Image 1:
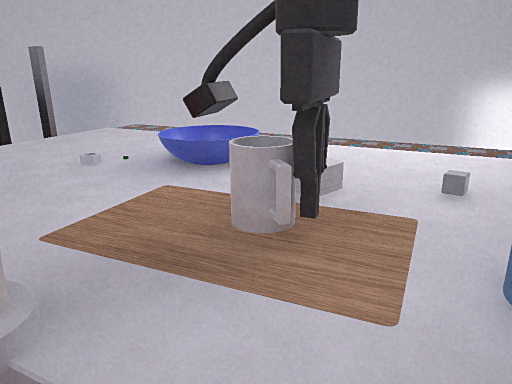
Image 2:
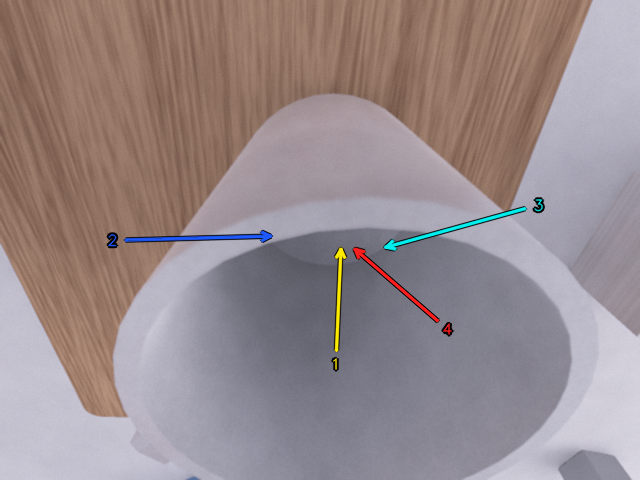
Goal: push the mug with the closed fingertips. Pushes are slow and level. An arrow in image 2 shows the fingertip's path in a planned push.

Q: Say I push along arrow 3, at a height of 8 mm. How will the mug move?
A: It slides, and turns clockwise by about 20° (seen from above).
